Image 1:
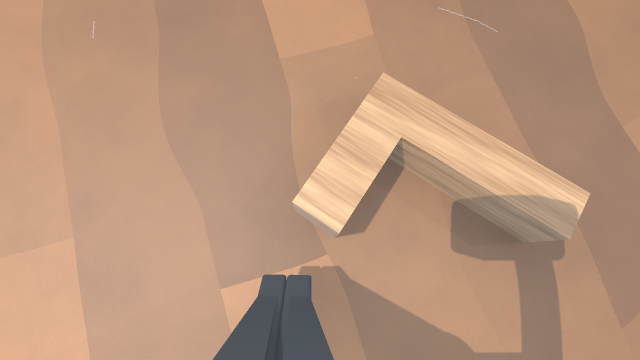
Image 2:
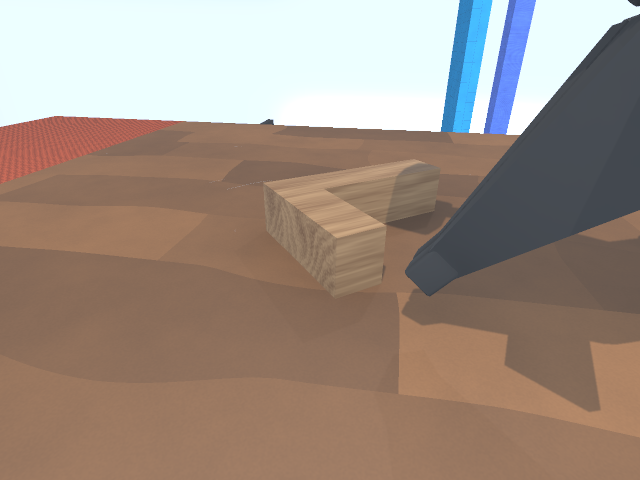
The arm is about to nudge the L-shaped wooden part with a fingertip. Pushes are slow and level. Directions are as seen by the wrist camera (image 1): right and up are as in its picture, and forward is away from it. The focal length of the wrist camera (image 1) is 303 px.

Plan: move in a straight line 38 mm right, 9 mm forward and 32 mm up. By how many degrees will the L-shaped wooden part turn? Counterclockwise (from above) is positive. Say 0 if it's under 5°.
0

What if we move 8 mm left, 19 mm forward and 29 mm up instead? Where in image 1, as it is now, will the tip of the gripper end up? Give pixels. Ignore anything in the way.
(274, 204)

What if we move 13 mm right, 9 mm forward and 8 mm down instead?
(322, 296)
